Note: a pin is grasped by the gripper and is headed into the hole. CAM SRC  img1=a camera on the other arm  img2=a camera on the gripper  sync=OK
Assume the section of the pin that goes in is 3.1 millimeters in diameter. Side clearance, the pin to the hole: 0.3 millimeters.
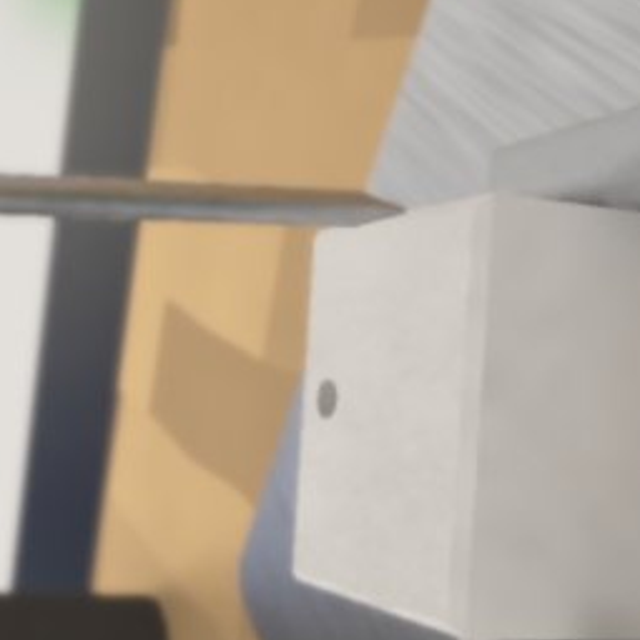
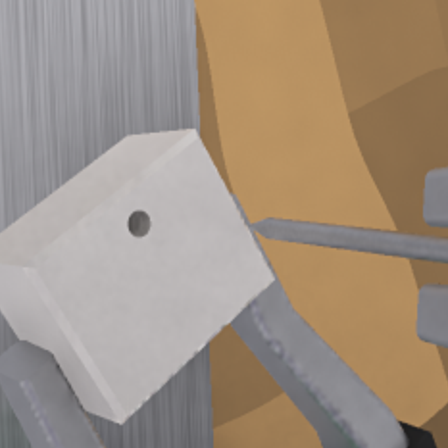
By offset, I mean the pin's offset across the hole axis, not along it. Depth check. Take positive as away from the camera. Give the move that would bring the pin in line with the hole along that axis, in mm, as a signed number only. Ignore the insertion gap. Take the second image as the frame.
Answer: -19.7

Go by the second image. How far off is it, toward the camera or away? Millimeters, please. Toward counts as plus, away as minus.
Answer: -19.7 mm

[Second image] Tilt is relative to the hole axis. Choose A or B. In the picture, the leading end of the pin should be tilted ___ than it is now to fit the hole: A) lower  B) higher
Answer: A

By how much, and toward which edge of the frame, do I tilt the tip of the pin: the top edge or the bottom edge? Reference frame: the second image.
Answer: 3° toward the bottom edge

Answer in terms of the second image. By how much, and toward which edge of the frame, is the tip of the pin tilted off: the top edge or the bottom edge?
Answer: 3° toward the top edge

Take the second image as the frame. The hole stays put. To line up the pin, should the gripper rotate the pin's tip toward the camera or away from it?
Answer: Rotate the tip 3° toward the camera.

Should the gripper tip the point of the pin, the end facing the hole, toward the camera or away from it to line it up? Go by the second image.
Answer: Toward the camera
